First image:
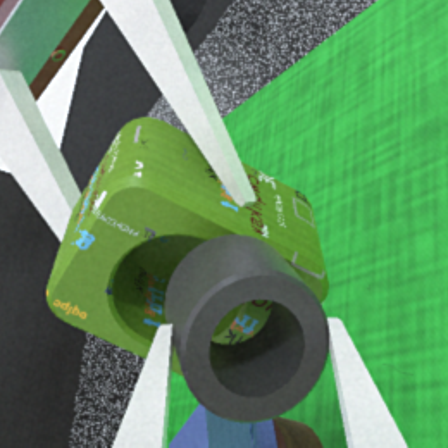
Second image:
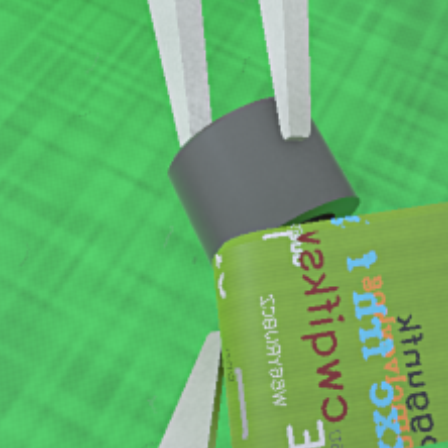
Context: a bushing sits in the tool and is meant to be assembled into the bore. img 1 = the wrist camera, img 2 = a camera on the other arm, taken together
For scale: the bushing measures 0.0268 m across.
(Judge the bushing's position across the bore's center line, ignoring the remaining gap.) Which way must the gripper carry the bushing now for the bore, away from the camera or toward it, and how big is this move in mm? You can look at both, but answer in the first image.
Away from the camera, 2.4 mm.
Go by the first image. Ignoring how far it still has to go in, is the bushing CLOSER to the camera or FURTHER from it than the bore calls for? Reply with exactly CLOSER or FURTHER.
CLOSER
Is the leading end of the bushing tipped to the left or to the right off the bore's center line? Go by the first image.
Left
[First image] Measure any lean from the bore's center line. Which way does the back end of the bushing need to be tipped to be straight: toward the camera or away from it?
The back end needs to be tipped away from the camera.
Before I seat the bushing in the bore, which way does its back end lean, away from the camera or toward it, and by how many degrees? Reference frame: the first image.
Toward the camera, by 17 degrees.
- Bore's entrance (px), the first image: [177, 294]
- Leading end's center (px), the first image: [231, 301]
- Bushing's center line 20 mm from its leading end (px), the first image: [256, 346]
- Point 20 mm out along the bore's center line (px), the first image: [172, 367]
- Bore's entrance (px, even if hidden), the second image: [343, 252]
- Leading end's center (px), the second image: [291, 241]
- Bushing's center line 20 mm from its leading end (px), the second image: [237, 140]
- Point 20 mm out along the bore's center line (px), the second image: [322, 131]
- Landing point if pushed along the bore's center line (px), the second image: [295, 270]
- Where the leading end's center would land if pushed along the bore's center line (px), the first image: [231, 286]
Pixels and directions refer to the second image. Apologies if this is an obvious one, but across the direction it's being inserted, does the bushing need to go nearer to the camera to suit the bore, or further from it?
nearer
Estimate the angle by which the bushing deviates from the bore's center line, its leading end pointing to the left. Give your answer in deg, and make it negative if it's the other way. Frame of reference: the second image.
-20
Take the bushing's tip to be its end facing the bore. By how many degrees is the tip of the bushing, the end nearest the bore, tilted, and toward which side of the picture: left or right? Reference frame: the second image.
20° to the right
